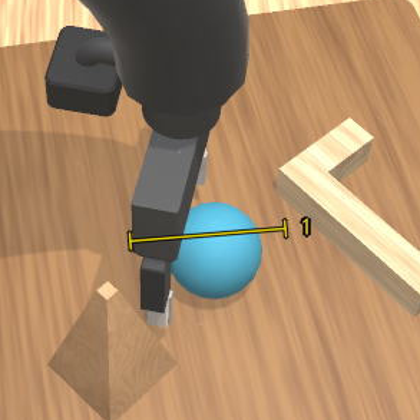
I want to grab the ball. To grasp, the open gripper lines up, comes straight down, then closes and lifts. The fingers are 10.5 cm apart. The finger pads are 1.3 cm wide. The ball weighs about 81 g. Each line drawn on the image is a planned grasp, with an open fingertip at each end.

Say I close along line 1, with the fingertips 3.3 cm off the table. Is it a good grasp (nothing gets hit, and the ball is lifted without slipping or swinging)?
Yes.
